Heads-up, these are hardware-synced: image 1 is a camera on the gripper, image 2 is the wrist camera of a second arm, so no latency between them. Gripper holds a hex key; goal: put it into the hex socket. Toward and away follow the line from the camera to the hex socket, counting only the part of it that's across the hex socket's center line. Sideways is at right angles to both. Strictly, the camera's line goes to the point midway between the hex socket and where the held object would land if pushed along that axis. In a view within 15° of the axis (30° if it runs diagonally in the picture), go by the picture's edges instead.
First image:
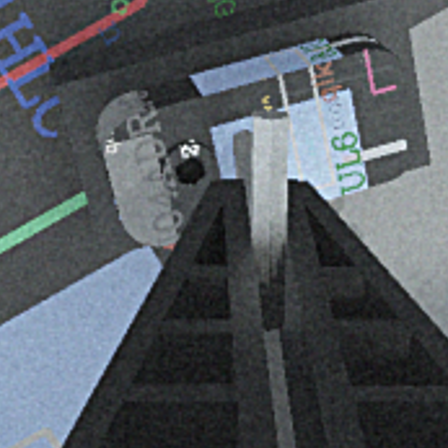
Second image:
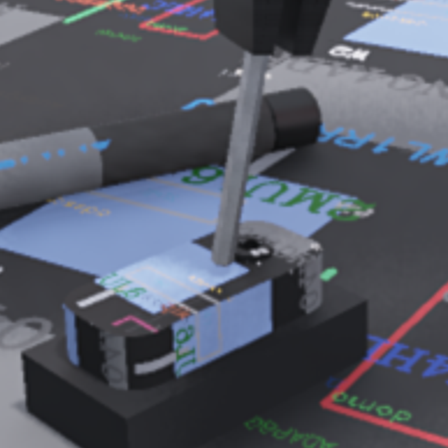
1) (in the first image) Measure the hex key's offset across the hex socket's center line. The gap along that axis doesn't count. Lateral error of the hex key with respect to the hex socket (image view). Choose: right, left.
Right
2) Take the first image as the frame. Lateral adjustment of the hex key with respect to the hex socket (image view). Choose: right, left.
Left
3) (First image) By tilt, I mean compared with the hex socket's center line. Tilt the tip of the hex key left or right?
Left
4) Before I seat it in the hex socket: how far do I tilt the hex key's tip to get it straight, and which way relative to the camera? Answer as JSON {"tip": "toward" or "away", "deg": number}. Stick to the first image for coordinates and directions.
{"tip": "toward", "deg": 8}
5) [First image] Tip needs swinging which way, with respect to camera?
Toward the camera.
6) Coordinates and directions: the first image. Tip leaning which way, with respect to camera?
Away from the camera.
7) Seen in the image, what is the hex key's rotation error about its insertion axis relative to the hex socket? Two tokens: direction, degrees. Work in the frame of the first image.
clockwise 13
